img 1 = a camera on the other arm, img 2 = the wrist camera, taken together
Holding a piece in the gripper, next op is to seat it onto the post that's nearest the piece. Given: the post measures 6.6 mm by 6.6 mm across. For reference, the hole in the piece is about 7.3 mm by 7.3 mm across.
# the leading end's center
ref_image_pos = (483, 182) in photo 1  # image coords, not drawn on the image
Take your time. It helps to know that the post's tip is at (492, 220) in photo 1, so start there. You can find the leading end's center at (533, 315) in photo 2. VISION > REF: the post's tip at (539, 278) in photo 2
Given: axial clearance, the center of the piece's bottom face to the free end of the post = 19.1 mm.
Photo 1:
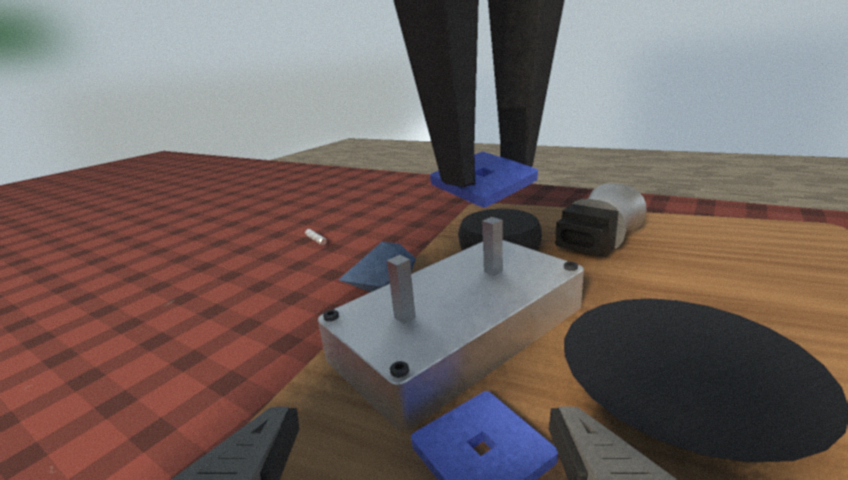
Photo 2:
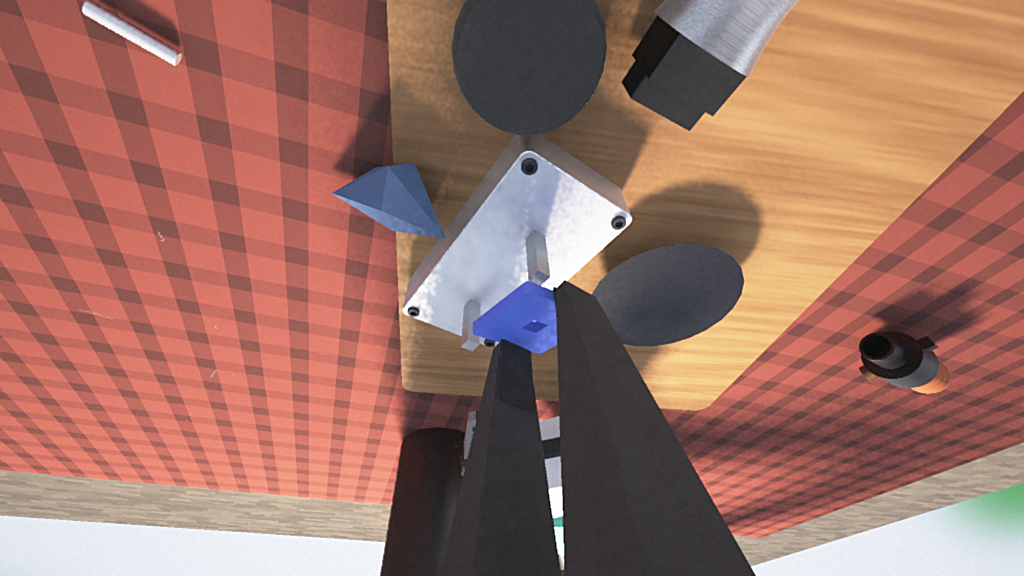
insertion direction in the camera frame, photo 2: [-0.01, -0.71, 0.70]

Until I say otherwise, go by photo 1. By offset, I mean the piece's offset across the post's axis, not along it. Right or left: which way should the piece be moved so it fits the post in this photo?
right

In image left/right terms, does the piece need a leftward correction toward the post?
No
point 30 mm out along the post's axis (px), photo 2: (545, 336)
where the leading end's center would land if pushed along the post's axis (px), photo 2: (530, 280)
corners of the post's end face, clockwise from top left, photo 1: (482, 220), (491, 217), (502, 220), (492, 224)
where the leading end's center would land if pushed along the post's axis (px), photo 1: (484, 221)

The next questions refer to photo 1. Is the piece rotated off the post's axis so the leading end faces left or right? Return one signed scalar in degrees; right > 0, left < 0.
-1

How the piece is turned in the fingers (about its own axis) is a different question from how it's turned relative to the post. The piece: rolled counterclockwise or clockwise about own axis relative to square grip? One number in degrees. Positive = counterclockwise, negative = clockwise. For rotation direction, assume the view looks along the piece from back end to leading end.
-1

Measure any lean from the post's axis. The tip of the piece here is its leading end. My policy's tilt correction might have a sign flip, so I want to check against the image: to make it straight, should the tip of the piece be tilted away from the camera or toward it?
The tip should be tilted toward the camera.

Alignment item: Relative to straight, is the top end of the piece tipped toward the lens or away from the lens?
The top end is tipped 10° toward the lens.
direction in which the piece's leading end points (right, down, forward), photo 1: [0.09, 0.83, 0.55]

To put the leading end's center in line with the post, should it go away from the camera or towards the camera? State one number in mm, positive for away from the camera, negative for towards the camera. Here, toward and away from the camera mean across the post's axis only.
0.7
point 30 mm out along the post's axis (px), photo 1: (490, 157)
